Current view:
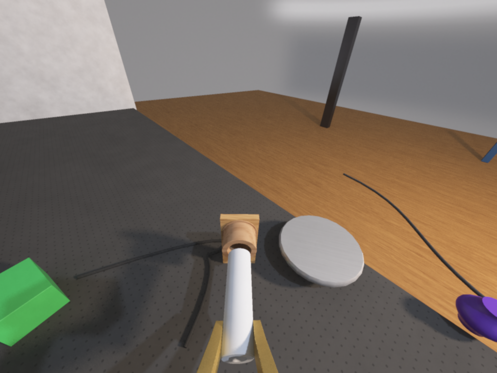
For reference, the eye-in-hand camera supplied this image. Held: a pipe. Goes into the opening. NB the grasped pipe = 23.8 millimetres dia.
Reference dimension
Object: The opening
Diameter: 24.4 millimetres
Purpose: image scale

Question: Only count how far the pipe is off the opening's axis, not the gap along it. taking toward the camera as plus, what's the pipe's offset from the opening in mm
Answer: +5.0 mm
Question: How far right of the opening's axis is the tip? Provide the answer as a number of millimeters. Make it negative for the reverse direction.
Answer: 0.1
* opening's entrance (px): (239, 251)
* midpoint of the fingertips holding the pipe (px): (238, 328)
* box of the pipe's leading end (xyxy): [228, 248, 250, 261]
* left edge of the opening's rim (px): (228, 251)
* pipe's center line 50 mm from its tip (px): (238, 306)
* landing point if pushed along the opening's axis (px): (239, 248)
